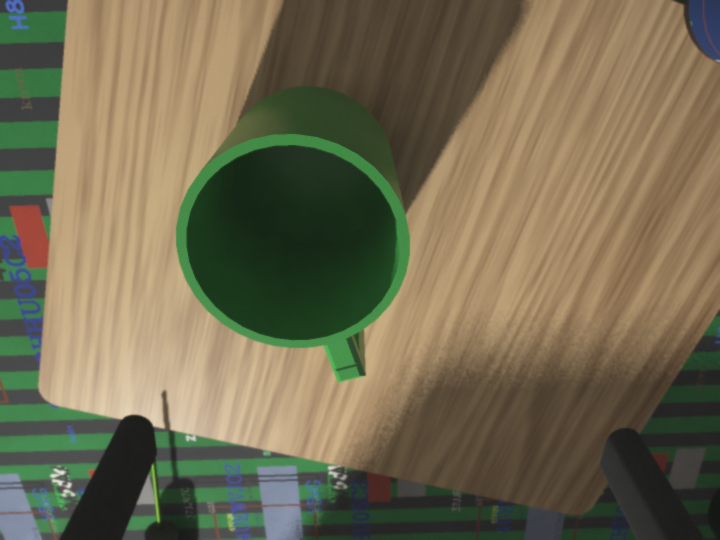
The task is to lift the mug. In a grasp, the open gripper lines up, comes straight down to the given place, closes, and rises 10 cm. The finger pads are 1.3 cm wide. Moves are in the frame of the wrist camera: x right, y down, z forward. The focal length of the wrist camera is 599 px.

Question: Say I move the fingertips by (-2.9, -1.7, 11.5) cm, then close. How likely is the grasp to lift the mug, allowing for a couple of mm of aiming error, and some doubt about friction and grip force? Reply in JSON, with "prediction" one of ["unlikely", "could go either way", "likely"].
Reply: {"prediction": "likely"}
